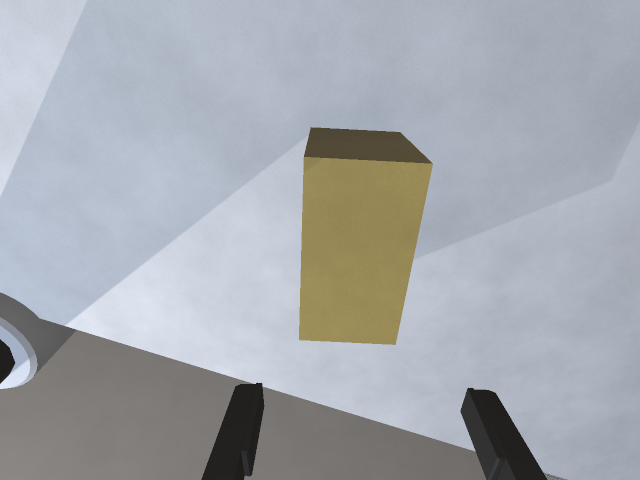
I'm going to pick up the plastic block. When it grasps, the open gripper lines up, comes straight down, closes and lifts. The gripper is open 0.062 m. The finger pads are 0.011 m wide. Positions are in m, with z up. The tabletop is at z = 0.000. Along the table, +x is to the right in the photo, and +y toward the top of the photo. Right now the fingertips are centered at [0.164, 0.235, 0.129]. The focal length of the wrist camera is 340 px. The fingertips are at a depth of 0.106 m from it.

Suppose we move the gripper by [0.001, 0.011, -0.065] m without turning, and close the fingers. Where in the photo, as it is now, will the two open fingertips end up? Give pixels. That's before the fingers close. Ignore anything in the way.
[285, 257] and [419, 260]

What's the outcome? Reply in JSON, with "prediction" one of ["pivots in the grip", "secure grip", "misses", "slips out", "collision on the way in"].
{"prediction": "secure grip"}

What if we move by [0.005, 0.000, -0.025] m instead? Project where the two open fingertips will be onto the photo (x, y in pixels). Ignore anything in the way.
[288, 337] and [453, 341]

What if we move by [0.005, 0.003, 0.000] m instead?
[278, 388] and [480, 393]
